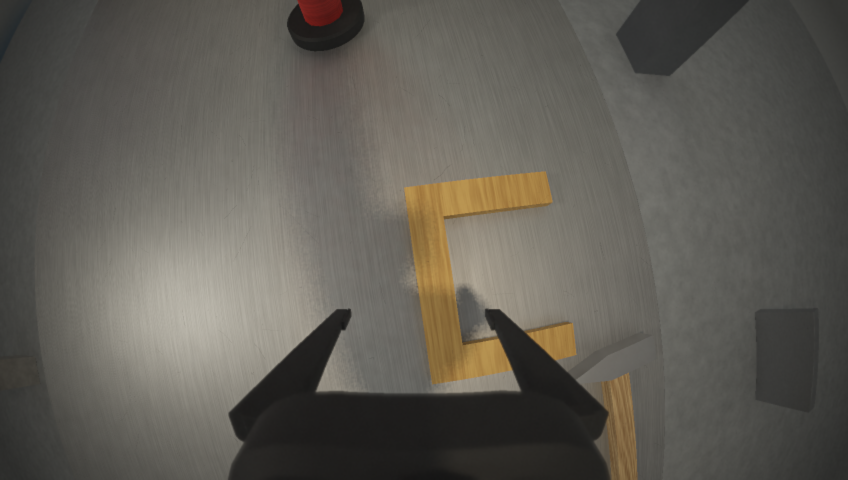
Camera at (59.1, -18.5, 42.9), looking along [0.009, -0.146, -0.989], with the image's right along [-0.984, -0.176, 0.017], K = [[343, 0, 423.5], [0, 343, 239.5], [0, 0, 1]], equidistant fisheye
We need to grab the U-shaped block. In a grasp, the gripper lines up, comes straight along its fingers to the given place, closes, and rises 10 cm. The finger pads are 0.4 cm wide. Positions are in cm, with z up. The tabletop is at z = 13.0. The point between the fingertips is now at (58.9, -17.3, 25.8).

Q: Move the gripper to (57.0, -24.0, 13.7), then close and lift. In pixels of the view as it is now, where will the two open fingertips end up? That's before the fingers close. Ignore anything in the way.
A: (414, 231) and (490, 231)

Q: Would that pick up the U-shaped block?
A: No

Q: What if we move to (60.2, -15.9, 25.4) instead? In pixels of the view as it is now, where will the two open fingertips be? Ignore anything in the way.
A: (324, 334) and (453, 336)

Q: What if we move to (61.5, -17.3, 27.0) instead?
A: (296, 302) and (436, 305)

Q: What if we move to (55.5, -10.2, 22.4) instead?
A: (397, 429) and (504, 425)

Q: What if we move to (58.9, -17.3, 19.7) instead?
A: (368, 306) and (467, 306)

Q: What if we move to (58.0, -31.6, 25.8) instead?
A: (420, 70) and (528, 76)

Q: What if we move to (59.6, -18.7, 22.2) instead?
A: (355, 285) and (466, 285)

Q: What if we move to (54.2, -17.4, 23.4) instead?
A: (440, 323) and (551, 319)

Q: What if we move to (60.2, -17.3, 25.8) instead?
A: (327, 307) and (460, 308)
